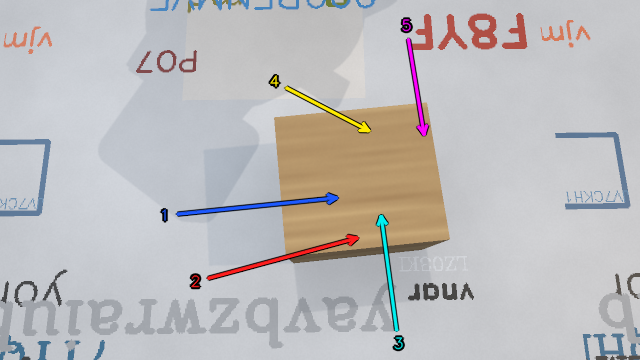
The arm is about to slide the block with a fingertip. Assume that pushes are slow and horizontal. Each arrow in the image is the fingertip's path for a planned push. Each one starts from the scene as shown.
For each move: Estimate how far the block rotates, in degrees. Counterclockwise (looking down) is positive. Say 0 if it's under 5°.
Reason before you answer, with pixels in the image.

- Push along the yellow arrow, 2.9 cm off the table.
Center of mass: (354, 189)
Path: (286, 88) to (368, 130)
Looking along the push, its line passes 2.2 cm left of the center of mass.
Pushing on the left turns it clockwise.
Answer: -18

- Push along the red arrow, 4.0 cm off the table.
Center of mass: (354, 189)
Path: (208, 278) to (356, 238)
Looking along the push, its line passes 2.0 cm right of the center of mass.
Pushing on the right turns it counterclockwise.
Answer: 40
